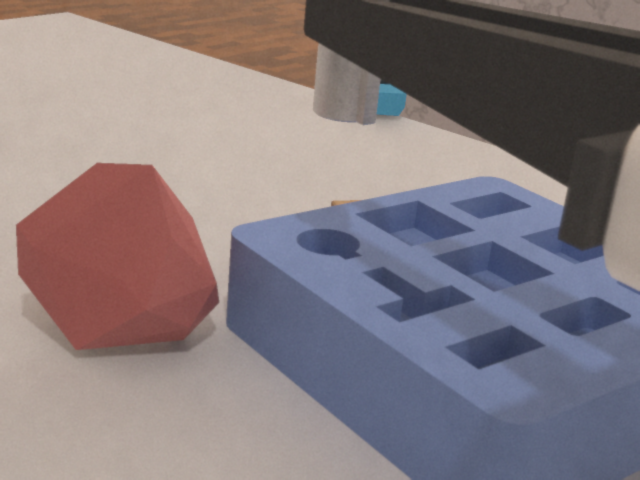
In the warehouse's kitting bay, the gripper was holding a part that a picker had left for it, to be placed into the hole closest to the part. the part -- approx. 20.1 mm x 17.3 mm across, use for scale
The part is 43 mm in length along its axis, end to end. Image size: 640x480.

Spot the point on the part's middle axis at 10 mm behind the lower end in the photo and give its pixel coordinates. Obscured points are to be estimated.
(346, 78)

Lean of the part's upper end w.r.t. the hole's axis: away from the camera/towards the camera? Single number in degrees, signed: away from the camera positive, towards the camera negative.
0

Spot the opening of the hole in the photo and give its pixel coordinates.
(328, 241)

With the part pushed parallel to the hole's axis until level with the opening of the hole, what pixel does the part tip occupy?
(330, 242)

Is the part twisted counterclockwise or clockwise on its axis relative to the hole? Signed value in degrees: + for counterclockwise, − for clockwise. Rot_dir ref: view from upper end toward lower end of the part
0

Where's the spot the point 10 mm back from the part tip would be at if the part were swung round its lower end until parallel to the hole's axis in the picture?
(346, 78)

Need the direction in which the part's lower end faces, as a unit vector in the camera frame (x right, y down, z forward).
[-0.09, 0.91, 0.40]

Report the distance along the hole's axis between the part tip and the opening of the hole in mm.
40 mm

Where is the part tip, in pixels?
(343, 113)

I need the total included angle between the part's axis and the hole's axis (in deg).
0°
